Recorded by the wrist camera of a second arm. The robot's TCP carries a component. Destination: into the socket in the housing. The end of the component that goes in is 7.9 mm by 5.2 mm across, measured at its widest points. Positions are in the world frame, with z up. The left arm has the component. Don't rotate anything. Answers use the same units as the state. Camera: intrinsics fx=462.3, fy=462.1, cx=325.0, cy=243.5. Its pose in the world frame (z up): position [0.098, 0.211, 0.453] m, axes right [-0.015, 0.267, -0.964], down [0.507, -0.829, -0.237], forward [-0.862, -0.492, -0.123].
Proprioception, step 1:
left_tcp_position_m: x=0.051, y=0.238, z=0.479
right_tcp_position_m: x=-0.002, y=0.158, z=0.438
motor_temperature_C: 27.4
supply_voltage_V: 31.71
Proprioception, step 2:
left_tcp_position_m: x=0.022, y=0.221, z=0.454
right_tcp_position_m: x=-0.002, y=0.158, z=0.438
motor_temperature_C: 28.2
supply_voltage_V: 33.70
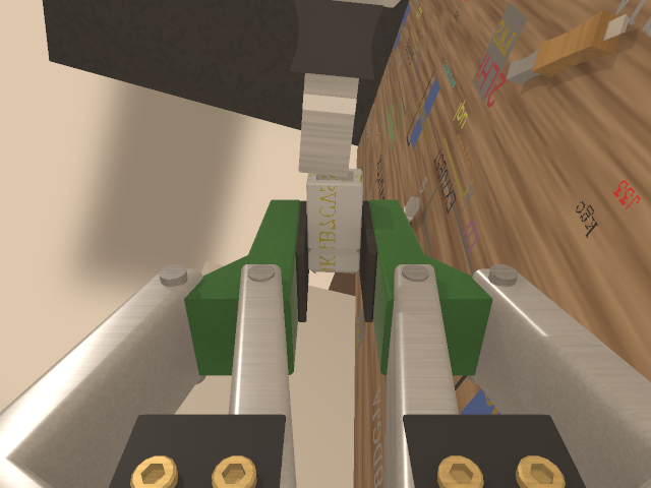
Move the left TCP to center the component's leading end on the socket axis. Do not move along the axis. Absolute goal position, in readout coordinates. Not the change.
x=-0.002, y=0.222, z=0.452
